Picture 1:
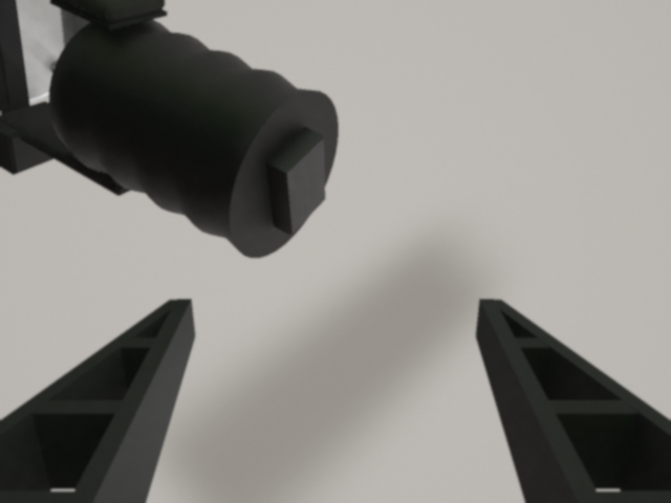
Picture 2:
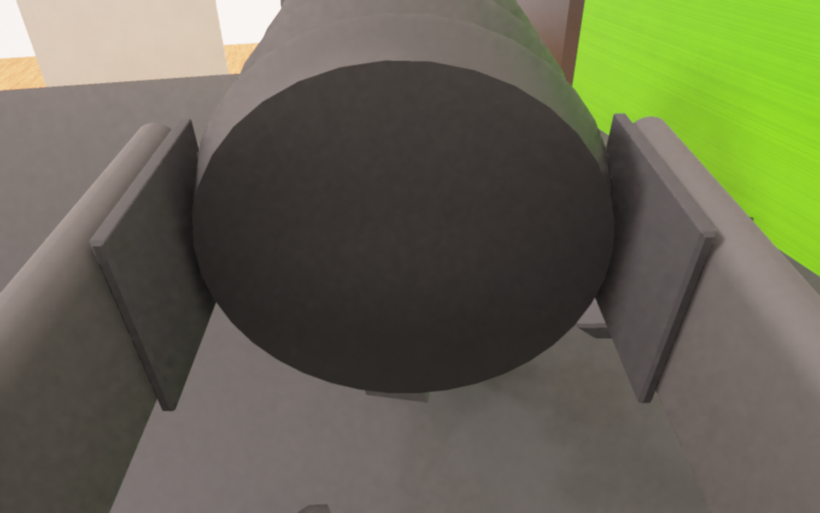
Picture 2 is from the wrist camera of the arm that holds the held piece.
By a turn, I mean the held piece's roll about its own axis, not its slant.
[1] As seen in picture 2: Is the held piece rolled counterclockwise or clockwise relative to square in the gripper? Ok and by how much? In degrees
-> clockwise, 17°
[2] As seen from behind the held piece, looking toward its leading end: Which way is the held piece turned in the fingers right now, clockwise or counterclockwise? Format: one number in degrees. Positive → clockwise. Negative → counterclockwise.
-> 17
